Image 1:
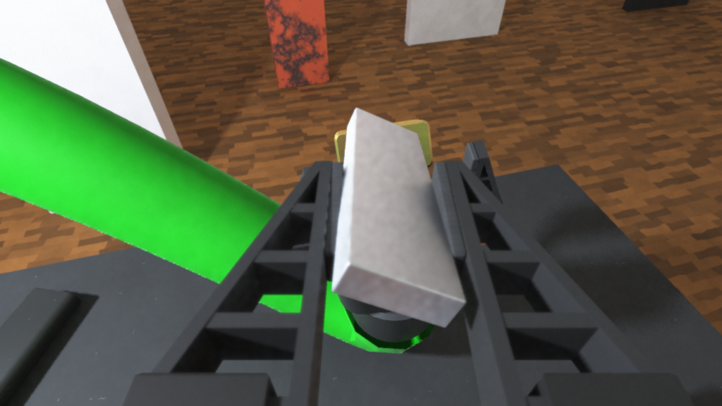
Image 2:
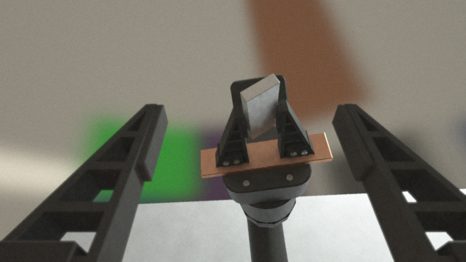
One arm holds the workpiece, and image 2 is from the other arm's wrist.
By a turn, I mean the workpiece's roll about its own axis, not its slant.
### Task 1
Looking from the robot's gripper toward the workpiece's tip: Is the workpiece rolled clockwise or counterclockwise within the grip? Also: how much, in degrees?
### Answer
Clockwise, 24 degrees
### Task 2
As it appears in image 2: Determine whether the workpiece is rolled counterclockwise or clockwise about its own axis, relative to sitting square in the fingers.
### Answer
Counterclockwise
